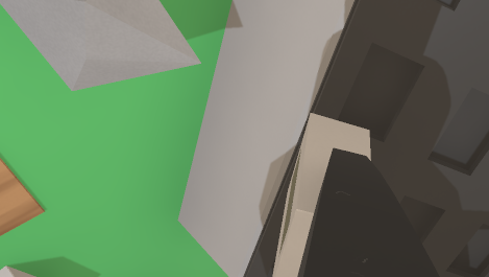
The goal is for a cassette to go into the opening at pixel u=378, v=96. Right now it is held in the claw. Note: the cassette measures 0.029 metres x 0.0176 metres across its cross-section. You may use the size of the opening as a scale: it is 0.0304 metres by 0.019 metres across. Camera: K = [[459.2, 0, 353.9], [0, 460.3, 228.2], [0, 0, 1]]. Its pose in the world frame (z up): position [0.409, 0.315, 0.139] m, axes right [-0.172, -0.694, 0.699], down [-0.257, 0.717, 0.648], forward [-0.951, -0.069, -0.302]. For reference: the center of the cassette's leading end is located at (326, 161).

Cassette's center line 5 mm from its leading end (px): (325, 170)
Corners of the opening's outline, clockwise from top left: (372, 42), (424, 66), (383, 142), (335, 123)
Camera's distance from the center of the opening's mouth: 16.2 cm
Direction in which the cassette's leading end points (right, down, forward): [0.00, -0.67, 0.74]
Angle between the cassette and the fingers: 0.0°
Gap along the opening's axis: 27 mm
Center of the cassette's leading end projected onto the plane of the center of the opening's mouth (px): (328, 120)
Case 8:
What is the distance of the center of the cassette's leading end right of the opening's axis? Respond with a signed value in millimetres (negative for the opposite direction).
-17
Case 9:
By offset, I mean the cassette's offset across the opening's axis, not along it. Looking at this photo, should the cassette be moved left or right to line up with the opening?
It should be moved right.
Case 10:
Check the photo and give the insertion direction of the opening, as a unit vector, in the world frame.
[-0.56, -0.50, -0.66]
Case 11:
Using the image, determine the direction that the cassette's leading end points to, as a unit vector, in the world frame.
[-0.54, -0.53, -0.66]
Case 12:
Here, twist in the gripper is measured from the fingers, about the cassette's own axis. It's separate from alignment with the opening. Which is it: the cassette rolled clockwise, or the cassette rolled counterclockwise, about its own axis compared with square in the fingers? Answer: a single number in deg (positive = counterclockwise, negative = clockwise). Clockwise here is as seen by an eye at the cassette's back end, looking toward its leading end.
-2.2
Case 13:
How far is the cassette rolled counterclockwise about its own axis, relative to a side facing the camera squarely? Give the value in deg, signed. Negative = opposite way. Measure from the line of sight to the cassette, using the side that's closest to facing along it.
-12.1
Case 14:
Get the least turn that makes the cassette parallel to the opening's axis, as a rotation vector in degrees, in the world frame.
[1, 1, -2]
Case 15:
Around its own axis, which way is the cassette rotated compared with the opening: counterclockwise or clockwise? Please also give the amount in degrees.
5.5° counterclockwise
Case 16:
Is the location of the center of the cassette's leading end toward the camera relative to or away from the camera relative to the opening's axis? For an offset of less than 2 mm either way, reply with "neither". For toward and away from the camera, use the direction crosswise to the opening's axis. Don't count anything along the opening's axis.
Away
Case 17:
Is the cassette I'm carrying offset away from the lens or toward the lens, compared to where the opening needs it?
It's offset away from the lens.
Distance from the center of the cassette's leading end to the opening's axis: 19 mm
